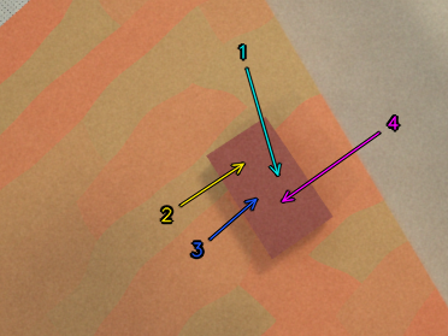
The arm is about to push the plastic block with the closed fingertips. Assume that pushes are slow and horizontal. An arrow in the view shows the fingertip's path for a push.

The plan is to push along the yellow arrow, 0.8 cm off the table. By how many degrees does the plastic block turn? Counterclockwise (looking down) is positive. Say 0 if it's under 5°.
-26
